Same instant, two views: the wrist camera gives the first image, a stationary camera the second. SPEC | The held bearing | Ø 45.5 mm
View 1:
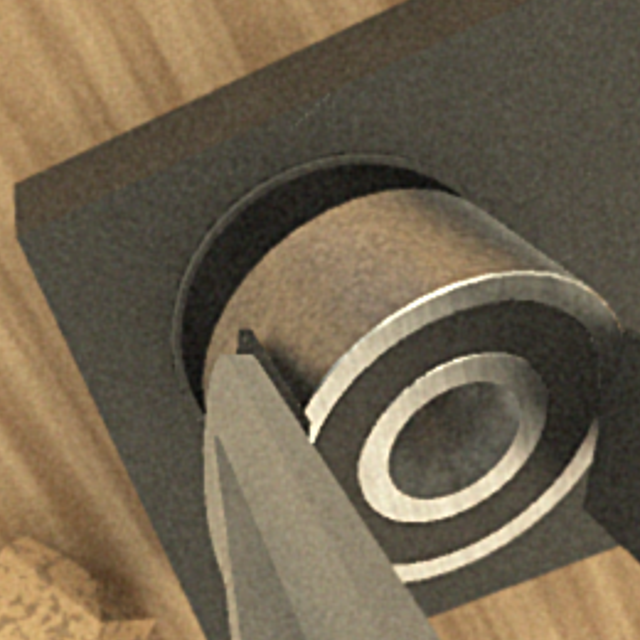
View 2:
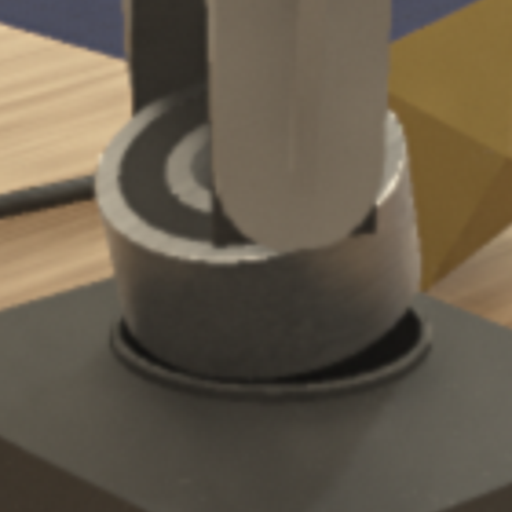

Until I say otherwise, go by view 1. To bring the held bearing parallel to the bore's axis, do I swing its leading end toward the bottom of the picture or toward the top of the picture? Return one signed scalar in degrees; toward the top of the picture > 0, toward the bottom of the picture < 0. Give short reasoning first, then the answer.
Leading end at [361, 347]
20 mm back along its center line: [444, 432]
If it were straight, that would be at [410, 402]
The difference has a component of 33.7 px toward the bottom of the picture
At about 7.81 px/mm, that's 33.7 / 7.81 = 4.3 mm
Its tail end leans asin(4.3 / 20) = 12° that way, so its leading end points toward the top of the picture
=> -12
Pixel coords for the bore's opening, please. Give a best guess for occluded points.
[345, 328]
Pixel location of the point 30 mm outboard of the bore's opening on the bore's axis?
[416, 409]
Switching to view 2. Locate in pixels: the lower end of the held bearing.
[270, 280]
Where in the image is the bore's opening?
[271, 326]
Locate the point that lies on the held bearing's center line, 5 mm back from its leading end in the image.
[266, 253]
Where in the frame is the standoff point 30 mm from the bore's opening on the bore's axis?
[270, 136]
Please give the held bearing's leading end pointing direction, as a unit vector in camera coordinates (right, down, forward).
[0.10, 0.70, 0.70]
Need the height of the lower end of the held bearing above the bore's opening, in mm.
7.6
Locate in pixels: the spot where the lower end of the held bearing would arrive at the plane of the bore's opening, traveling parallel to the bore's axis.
[270, 327]
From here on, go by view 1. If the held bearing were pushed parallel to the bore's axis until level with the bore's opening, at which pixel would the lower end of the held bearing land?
[346, 329]
